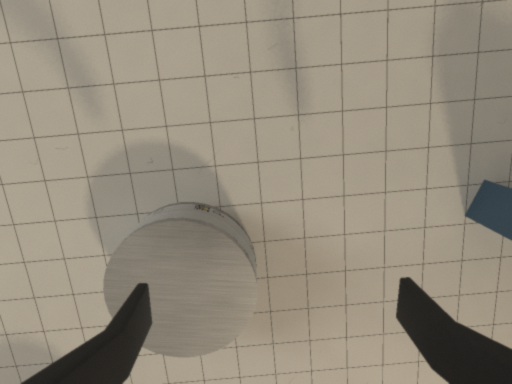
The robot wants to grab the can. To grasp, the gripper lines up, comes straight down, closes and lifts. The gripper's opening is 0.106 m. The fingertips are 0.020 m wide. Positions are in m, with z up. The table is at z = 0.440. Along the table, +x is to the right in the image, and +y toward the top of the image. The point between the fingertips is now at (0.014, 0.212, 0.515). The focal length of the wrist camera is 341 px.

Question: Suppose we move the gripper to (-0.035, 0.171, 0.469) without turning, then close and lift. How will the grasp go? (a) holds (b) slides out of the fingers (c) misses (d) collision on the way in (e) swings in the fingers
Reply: a

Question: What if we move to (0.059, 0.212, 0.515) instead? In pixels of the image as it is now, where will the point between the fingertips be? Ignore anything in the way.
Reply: (379, 300)

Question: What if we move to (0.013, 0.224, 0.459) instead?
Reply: (266, 227)

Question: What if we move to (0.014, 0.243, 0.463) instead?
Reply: (268, 197)

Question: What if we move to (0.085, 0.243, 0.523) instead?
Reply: (460, 239)

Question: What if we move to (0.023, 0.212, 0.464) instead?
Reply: (284, 250)

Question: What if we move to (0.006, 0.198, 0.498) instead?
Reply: (255, 307)

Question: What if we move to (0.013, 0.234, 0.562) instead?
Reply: (287, 326)
